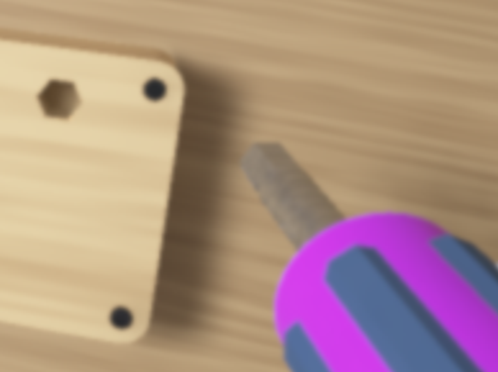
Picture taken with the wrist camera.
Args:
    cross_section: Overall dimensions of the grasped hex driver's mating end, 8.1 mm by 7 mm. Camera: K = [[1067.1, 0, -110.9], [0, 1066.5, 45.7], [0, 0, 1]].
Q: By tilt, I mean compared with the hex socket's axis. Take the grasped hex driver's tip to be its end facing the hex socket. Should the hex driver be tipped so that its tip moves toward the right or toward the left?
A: Its tip should move toward the right.
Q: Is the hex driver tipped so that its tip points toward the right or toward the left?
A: Its tip points toward the left.
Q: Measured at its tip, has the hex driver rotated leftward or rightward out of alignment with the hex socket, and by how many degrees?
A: Leftward, 12°
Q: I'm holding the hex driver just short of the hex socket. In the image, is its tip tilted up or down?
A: Up
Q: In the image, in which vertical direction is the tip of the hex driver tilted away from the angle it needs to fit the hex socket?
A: Up
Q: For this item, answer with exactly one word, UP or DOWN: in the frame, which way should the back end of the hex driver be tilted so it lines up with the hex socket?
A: UP
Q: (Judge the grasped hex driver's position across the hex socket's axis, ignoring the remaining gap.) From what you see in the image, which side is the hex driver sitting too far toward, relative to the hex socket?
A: The right
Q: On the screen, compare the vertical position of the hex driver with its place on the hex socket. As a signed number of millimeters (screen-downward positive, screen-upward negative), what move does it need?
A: -3.2 mm
